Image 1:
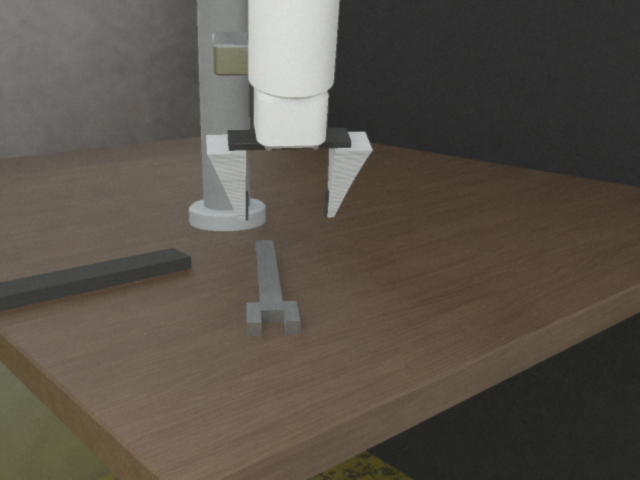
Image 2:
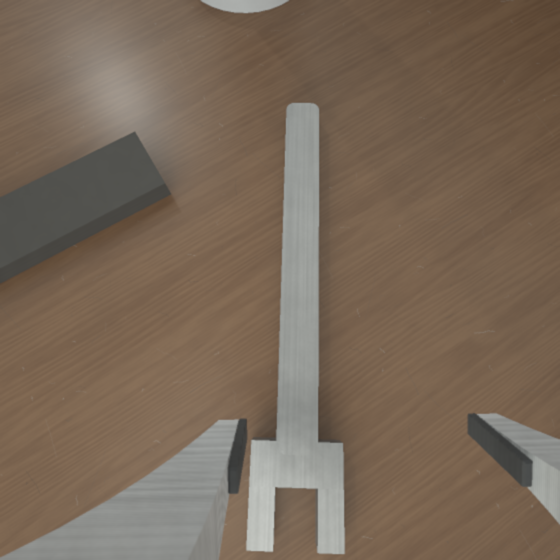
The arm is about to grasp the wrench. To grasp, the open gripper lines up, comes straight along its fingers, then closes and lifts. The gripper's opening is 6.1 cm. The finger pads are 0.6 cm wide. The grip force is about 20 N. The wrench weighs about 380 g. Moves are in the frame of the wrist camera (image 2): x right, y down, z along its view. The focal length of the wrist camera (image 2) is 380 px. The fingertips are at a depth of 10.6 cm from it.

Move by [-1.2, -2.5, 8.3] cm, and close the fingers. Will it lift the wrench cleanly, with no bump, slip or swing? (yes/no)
yes

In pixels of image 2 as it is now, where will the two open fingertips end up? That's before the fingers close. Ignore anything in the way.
[237, 311] and [360, 308]

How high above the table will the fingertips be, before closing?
0.4 cm

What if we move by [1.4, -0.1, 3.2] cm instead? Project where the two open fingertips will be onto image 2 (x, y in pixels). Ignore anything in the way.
[294, 390] and [462, 386]

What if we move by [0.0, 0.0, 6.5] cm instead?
[259, 371] and [395, 368]
